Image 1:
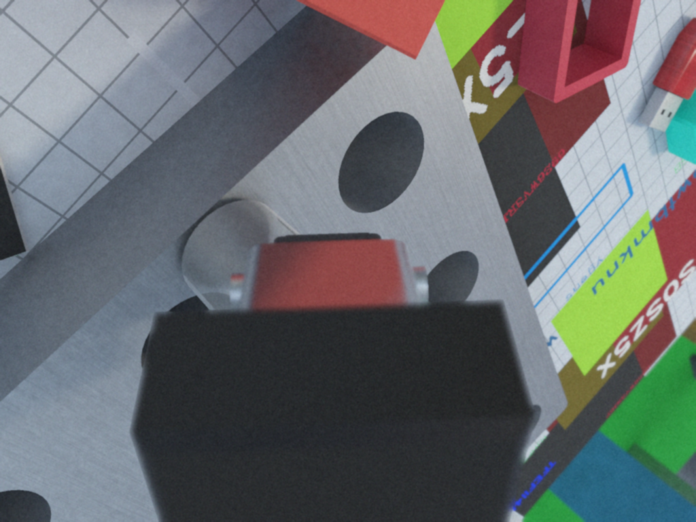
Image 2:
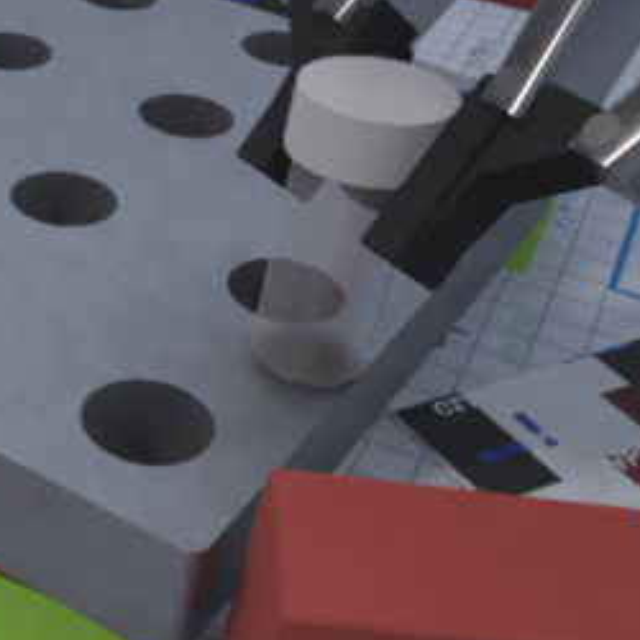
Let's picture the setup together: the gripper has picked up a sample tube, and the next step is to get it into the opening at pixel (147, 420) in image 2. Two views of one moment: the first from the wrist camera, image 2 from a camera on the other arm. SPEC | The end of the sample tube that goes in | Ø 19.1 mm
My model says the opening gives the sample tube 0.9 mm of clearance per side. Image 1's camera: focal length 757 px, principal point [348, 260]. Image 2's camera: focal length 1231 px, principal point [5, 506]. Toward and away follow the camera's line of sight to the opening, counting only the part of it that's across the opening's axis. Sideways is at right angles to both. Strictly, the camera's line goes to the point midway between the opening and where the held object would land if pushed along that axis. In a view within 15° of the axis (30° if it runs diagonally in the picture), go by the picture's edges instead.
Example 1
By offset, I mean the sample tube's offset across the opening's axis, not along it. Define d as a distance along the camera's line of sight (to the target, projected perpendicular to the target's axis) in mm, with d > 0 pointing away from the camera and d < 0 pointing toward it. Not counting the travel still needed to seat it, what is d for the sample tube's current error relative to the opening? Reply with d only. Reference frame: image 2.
25.7

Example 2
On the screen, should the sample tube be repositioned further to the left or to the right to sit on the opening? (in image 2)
It should be repositioned further to the left.

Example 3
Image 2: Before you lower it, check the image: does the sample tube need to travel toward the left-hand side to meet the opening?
Yes

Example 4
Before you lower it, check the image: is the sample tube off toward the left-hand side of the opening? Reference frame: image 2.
No
